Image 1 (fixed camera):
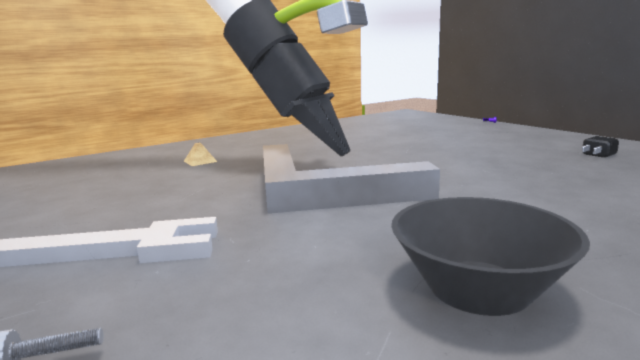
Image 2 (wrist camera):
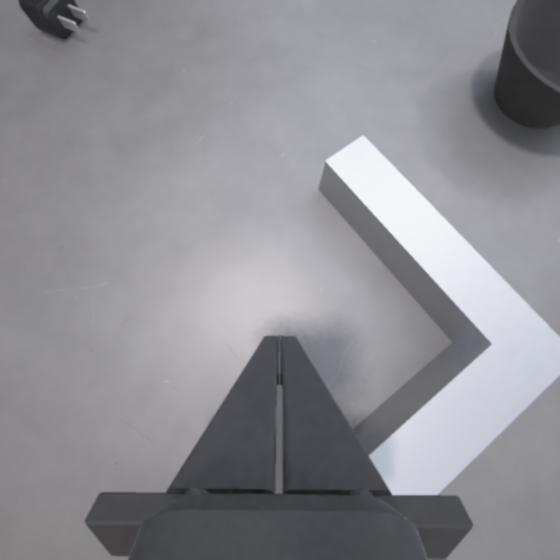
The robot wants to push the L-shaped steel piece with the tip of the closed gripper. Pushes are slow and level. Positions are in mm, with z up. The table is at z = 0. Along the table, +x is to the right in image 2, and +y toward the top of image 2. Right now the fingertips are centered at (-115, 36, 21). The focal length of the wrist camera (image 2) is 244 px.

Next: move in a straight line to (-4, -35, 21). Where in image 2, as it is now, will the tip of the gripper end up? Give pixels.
(527, 503)

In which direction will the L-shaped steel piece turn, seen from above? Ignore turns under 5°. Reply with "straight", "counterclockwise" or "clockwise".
counterclockwise

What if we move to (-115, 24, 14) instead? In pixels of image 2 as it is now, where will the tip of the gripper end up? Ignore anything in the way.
(278, 364)

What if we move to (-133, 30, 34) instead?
(238, 355)

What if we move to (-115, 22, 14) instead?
(280, 367)

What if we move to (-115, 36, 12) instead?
(280, 339)

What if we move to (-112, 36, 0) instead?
(283, 339)
